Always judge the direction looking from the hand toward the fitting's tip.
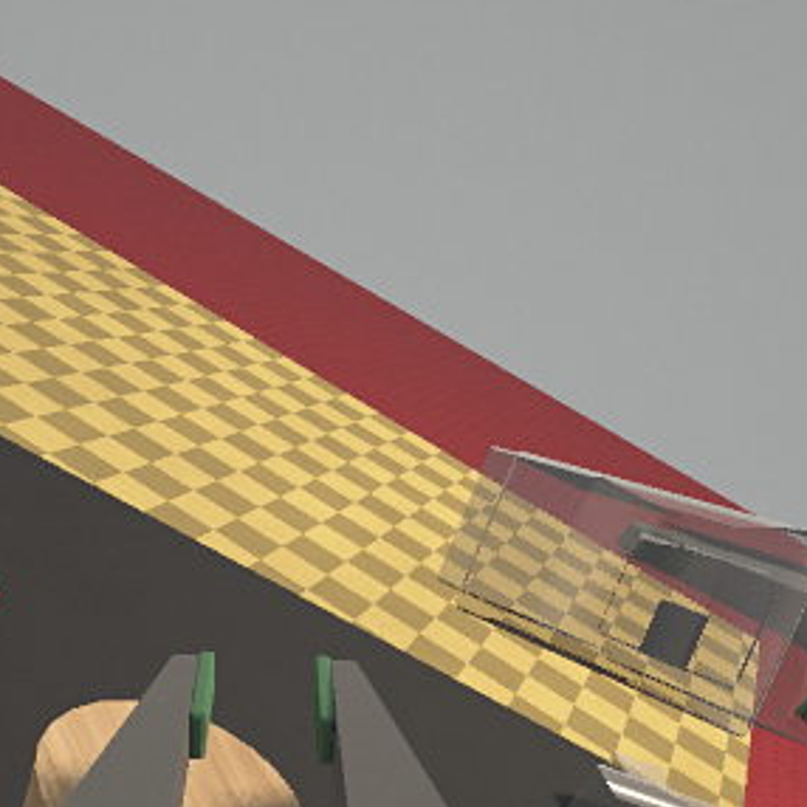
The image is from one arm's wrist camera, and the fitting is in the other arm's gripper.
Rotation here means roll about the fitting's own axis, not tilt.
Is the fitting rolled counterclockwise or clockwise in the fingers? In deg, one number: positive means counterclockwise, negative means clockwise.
-20
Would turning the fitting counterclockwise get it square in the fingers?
yes
